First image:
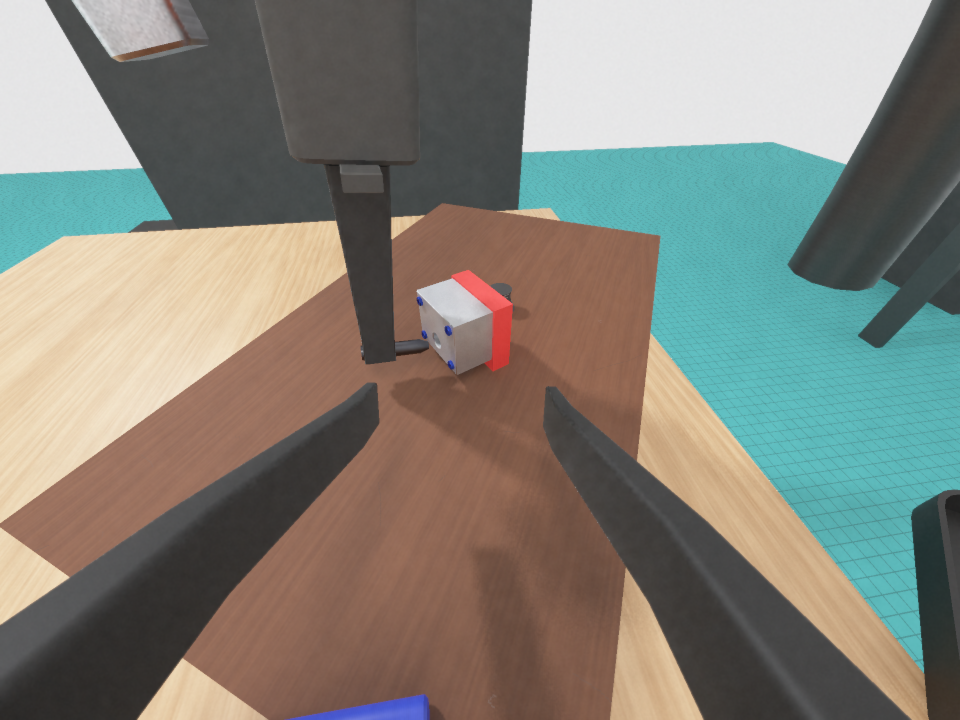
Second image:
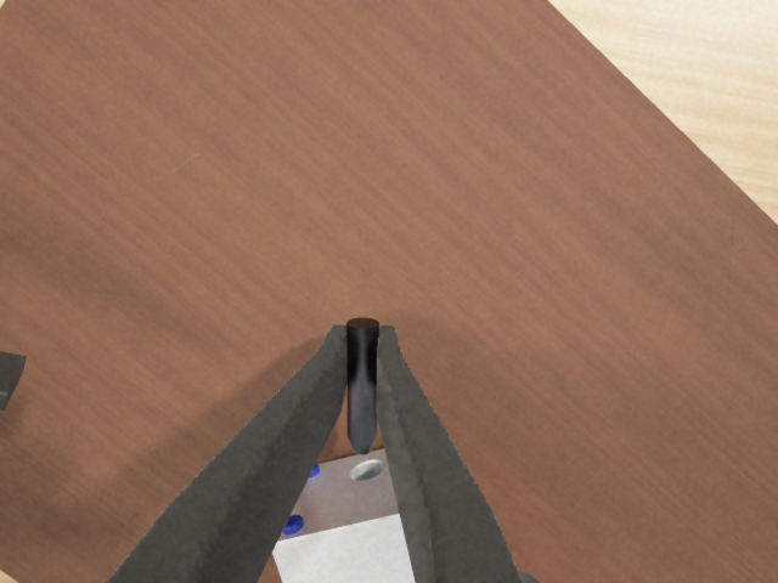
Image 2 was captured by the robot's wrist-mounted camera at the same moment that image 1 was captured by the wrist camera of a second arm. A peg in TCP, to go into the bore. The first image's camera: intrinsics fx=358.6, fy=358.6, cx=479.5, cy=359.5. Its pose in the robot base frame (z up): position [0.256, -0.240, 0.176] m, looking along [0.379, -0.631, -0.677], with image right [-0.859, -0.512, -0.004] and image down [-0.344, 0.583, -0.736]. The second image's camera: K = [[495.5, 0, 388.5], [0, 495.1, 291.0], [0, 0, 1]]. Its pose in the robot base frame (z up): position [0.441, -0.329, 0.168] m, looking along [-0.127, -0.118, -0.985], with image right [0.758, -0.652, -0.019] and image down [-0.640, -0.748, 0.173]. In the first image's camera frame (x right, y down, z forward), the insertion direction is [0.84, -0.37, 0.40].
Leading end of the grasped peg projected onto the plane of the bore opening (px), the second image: (367, 468)
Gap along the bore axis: 6 mm
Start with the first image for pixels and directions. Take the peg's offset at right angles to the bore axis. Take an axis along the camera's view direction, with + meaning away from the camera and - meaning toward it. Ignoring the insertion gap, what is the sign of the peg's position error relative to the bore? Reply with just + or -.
+
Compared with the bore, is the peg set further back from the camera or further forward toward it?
Further back
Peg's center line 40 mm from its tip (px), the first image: (366, 352)
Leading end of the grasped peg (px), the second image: (362, 450)
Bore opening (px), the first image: (436, 340)
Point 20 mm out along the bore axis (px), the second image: (350, 413)
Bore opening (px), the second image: (367, 469)
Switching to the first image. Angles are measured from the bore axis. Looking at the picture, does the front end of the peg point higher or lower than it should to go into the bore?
lower
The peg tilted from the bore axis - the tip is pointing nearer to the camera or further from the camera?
Nearer
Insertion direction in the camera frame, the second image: [0.26, 0.95, 0.16]
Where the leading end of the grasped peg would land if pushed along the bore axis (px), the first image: (436, 341)
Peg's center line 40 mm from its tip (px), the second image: (362, 333)
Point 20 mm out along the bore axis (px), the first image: (409, 351)
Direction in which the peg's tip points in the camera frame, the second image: [-0.02, 0.96, 0.27]
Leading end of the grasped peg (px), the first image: (428, 345)
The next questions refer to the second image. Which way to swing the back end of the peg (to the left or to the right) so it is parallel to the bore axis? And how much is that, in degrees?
Left, 14.5 degrees
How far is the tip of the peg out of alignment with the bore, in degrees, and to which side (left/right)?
14.5 degrees, left
